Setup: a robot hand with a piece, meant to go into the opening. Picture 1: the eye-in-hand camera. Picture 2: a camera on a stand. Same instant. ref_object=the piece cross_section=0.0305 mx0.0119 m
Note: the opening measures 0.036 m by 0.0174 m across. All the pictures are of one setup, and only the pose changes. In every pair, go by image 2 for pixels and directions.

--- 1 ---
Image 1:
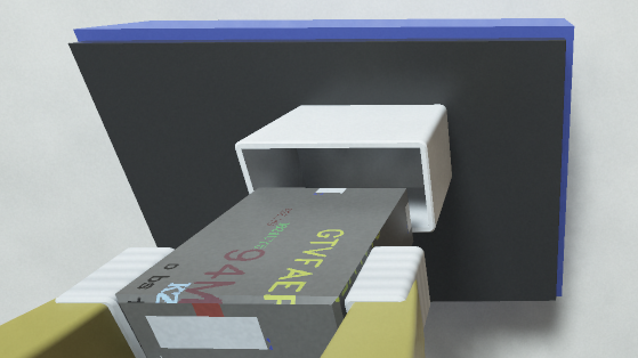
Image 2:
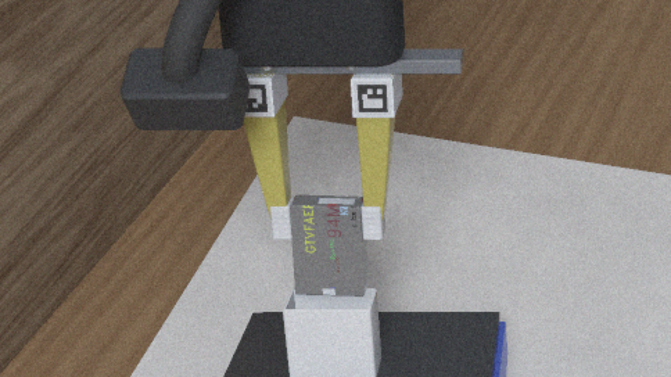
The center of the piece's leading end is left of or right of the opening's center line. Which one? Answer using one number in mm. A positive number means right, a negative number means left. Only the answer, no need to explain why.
+1.2

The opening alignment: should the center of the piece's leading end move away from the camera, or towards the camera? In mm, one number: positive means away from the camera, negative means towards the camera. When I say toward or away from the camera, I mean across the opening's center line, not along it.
-4.3

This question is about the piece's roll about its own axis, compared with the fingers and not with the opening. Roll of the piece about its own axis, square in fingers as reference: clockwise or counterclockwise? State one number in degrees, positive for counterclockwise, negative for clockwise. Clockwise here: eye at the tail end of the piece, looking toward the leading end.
0.0
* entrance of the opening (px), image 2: (330, 299)
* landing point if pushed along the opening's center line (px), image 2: (332, 294)

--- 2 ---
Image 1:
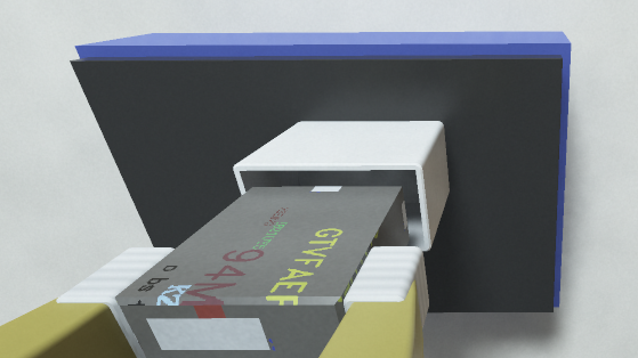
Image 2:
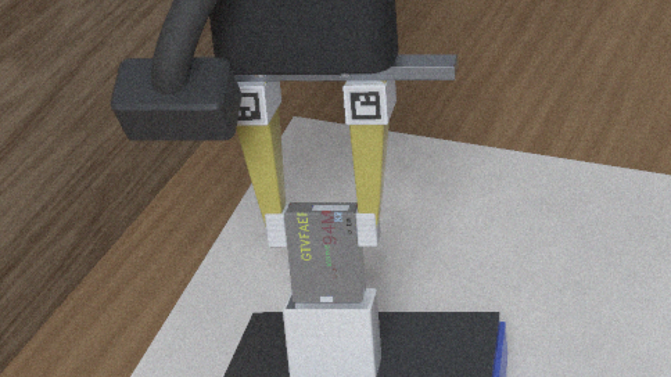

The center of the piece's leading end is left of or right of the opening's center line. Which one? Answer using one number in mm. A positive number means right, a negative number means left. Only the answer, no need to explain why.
0.0

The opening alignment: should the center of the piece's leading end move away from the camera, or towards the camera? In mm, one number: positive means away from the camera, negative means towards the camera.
0.0

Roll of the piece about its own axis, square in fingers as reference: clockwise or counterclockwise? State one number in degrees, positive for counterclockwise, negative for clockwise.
0.0
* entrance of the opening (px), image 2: (330, 299)
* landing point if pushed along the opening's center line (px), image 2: (330, 299)

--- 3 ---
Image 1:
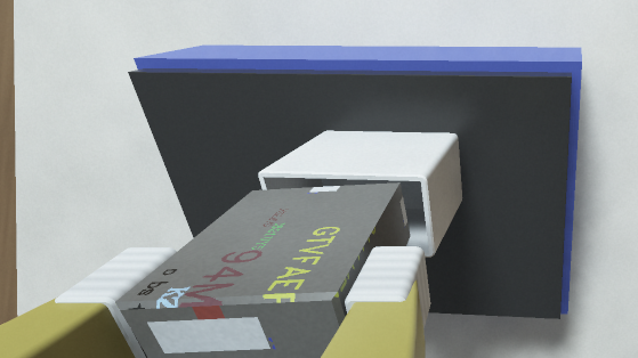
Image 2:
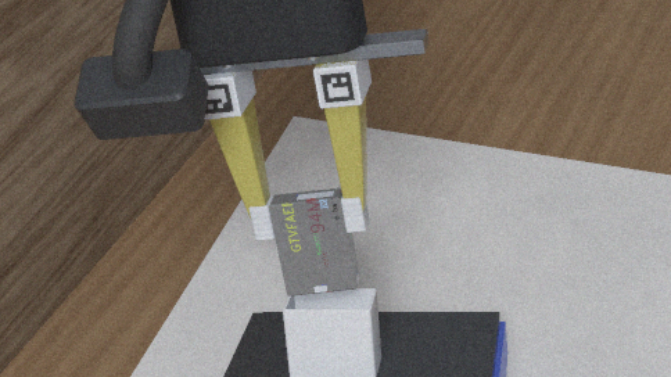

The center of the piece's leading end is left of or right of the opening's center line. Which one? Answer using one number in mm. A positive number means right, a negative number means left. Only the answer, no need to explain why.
-2.1

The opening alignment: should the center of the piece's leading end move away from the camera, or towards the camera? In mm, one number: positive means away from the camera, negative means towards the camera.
+4.1

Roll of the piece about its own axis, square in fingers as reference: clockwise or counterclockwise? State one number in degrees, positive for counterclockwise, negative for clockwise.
+2.9
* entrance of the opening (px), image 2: (330, 299)
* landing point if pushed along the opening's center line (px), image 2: (325, 304)

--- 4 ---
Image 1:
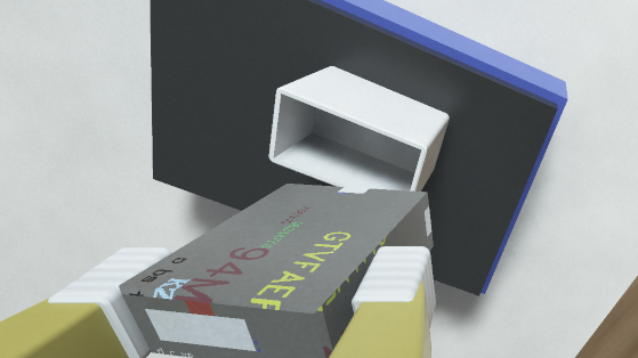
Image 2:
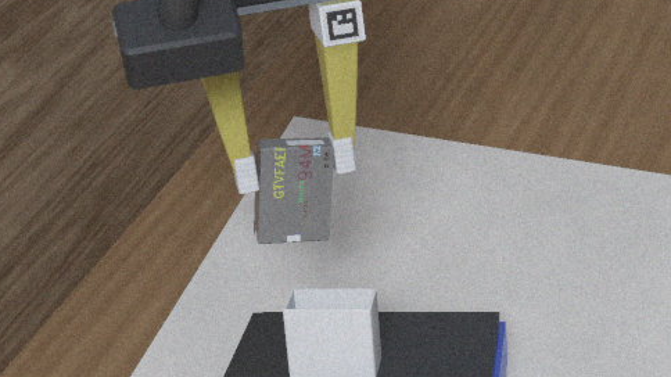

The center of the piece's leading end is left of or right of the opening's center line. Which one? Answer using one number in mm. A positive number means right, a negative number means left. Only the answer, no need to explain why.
-14.0

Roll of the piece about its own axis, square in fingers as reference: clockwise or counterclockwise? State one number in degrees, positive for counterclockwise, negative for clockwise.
0.0
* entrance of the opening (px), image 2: (330, 299)
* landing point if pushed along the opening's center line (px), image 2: (298, 301)

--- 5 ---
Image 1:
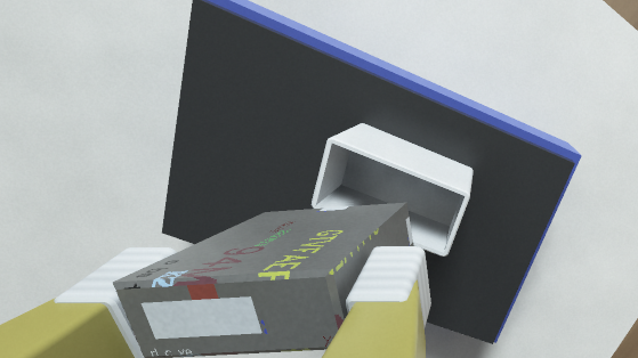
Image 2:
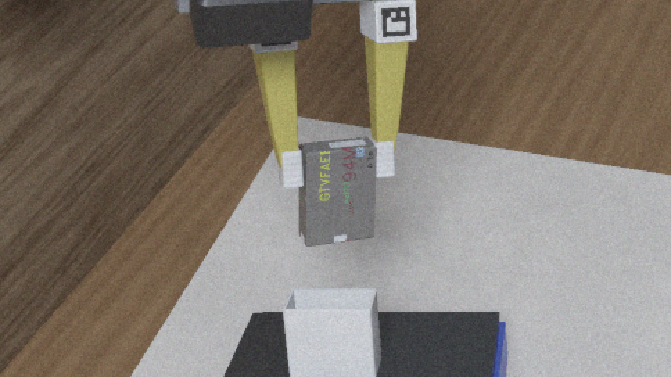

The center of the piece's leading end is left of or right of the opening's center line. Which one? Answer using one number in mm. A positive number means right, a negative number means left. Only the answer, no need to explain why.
+5.1

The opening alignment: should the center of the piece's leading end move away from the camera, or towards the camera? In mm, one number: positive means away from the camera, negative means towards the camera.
-0.9

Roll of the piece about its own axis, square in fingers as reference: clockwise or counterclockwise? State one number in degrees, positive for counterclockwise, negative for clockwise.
+3.9
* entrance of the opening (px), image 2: (330, 299)
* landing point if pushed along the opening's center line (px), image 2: (341, 296)
